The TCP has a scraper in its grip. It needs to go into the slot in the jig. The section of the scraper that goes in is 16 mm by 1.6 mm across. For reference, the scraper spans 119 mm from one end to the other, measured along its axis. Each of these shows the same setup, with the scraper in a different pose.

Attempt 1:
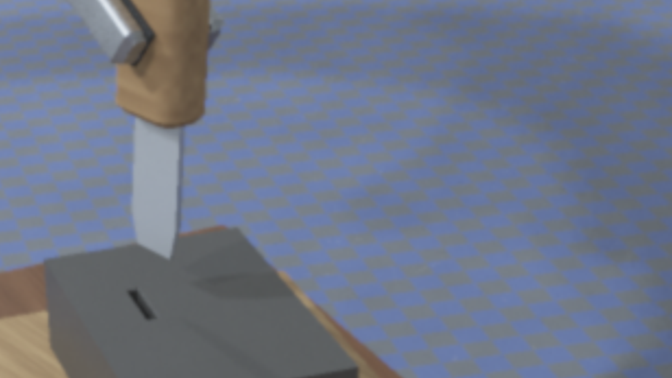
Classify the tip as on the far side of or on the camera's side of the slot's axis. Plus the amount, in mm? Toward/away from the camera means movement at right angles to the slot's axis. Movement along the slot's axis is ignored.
4.8 mm to the far side

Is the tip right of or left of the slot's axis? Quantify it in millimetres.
3.5 mm right

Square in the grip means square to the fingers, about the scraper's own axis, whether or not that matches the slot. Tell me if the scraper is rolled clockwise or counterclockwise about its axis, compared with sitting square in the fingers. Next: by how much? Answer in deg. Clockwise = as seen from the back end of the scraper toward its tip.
2° clockwise

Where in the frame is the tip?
(154, 250)

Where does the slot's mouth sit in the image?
(142, 303)

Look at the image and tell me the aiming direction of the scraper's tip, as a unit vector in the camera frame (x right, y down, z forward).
[-0.03, 0.91, 0.41]

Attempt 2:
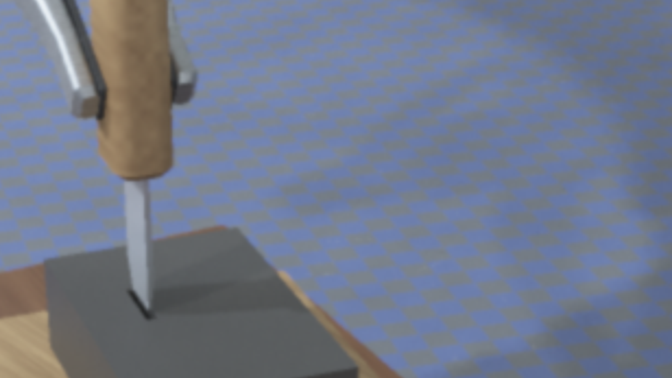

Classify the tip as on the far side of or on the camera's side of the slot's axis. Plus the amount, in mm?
0.0 mm

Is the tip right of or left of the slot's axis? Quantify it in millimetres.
0.0 mm

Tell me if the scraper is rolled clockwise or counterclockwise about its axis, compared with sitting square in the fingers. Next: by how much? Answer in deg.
0°

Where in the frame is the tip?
(142, 298)

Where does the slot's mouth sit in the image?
(142, 303)

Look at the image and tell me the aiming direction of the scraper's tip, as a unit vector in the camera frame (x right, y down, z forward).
[0.05, 0.90, 0.43]

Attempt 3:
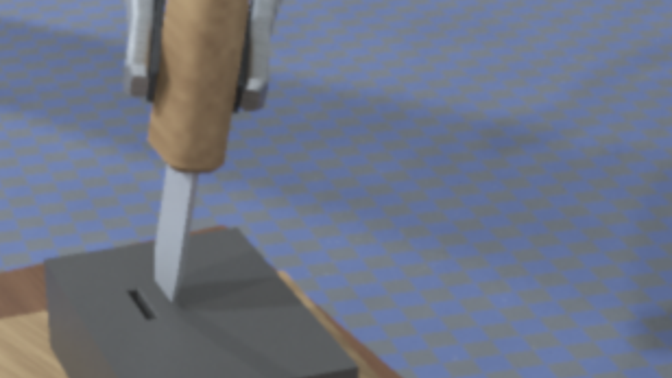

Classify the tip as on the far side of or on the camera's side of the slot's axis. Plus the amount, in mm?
1.3 mm to the far side

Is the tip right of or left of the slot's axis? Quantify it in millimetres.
5.5 mm right

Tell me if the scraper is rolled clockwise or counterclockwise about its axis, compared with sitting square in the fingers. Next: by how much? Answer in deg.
19° counterclockwise

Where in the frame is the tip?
(164, 290)

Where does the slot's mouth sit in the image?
(142, 303)

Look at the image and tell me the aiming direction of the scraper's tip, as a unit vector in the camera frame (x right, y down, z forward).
[-0.12, 0.90, 0.42]

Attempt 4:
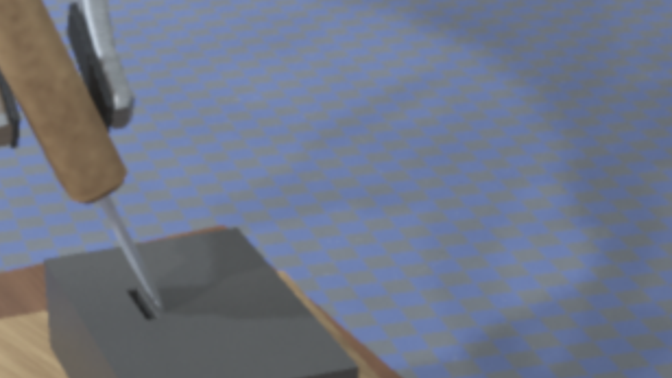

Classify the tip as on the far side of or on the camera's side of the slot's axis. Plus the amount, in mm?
0.5 mm to the far side

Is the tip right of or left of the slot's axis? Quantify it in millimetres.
3.2 mm right

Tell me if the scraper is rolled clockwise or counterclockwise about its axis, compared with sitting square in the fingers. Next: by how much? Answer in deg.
0°

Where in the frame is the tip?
(155, 300)

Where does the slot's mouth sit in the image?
(142, 303)

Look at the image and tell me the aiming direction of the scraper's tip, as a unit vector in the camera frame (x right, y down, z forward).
[0.41, 0.79, 0.45]

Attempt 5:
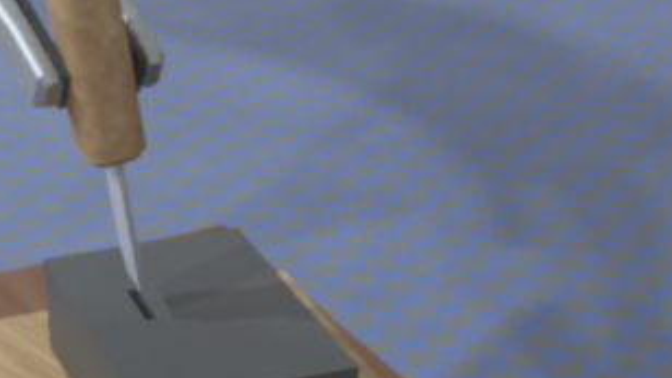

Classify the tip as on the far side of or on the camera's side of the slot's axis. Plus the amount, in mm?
3.5 mm to the camera's side

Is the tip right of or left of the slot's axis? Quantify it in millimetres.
1.4 mm left

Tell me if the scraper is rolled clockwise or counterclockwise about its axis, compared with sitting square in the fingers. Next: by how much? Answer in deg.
12° clockwise

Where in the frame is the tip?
(135, 281)

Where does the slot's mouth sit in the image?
(142, 303)

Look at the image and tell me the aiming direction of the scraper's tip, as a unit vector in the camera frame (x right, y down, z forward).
[0.17, 0.87, 0.46]
